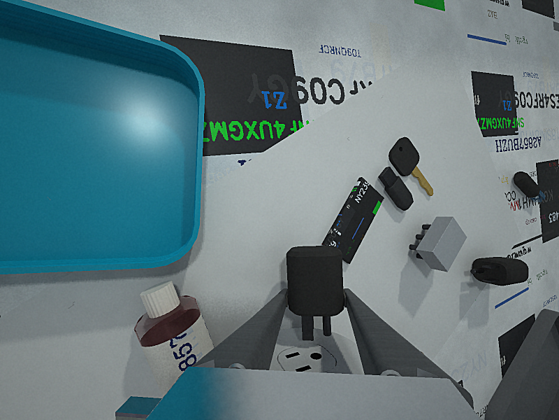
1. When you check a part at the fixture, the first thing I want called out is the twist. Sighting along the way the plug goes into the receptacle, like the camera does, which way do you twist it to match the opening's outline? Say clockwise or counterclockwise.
counterclockwise
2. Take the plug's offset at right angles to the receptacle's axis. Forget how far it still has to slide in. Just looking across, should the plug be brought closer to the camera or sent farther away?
closer
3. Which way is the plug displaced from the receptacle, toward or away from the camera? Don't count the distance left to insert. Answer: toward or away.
away
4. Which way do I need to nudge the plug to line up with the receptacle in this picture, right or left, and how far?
Left, 6.4 mm
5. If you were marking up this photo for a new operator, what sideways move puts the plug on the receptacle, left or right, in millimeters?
Left, 6.4 mm
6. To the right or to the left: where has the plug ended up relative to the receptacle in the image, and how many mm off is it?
To the right, 6.4 mm
